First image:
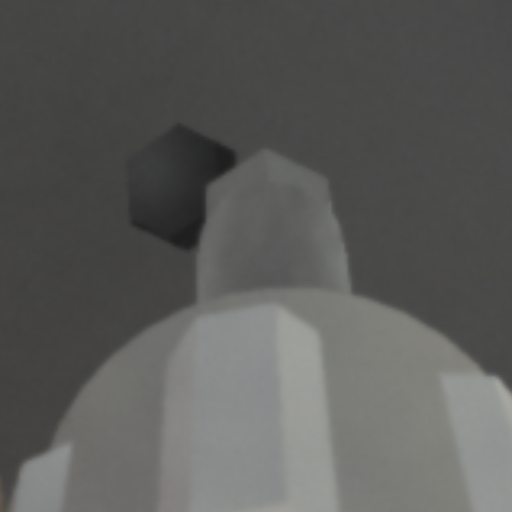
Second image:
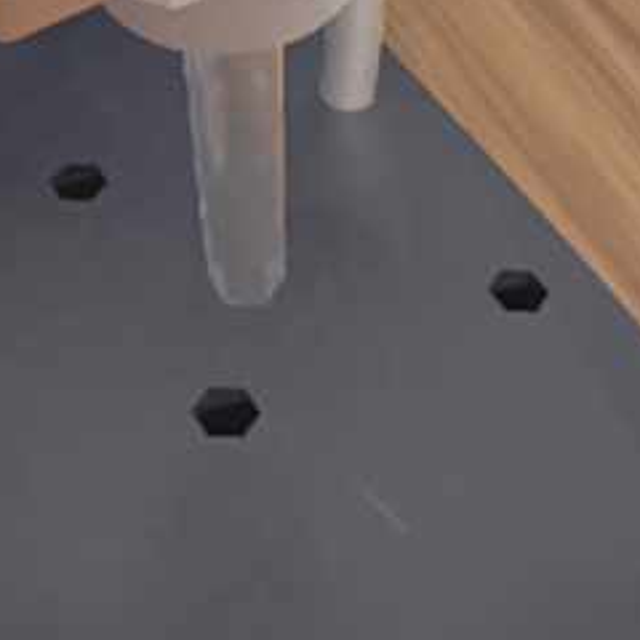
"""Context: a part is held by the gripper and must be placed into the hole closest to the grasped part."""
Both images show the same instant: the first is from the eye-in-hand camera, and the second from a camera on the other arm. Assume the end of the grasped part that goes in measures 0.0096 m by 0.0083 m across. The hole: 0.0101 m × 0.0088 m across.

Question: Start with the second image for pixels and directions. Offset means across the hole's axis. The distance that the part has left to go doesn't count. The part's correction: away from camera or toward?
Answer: Toward the camera.

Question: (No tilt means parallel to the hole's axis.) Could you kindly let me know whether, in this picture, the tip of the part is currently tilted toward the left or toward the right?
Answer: The tip is tilted toward the right.

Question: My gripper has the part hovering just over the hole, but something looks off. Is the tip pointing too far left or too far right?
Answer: Too far right.

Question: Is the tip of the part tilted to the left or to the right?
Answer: The tip is tilted to the right.

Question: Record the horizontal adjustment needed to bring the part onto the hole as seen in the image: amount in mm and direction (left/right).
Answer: 2 mm left

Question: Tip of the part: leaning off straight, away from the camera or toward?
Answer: Away

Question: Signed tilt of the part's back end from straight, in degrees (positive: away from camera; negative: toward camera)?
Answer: -13°

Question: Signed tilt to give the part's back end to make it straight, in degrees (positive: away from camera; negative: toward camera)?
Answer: +13°
